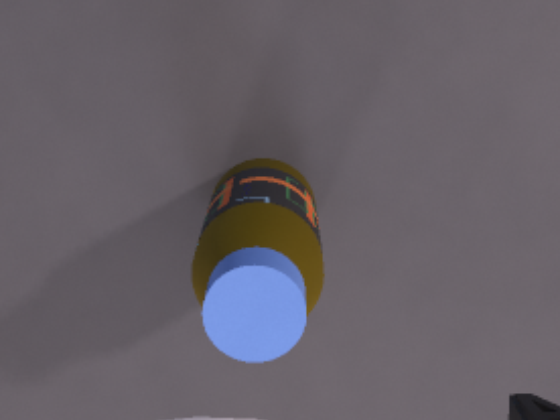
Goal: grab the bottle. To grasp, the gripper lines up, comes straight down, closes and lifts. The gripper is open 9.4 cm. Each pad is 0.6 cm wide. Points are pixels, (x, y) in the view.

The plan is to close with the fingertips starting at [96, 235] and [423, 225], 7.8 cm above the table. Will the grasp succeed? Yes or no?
No
